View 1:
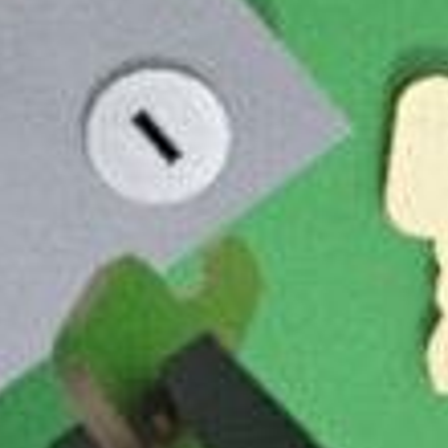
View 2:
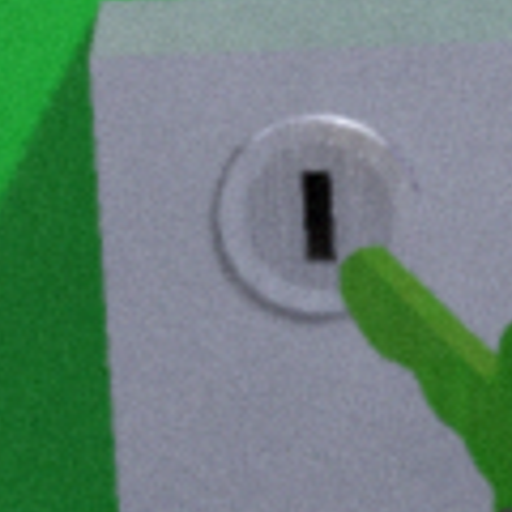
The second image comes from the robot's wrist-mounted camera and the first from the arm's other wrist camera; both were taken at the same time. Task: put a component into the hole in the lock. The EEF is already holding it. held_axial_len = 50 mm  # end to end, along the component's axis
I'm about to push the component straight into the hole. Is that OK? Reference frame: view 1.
No. Tilt the component's tail end 24° right and 6° up in the image, pivoting on its tip. Move the component 2.2 mm left and 3.9 mm up in the image. Then guide it straight in.
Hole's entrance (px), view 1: (156, 137)
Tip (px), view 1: (236, 246)
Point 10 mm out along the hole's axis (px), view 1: (174, 158)
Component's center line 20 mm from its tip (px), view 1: (205, 322)
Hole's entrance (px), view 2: (318, 216)
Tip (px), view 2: (351, 276)
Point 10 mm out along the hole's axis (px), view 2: (325, 248)
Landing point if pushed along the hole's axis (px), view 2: (325, 171)
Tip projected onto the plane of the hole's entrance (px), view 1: (171, 164)
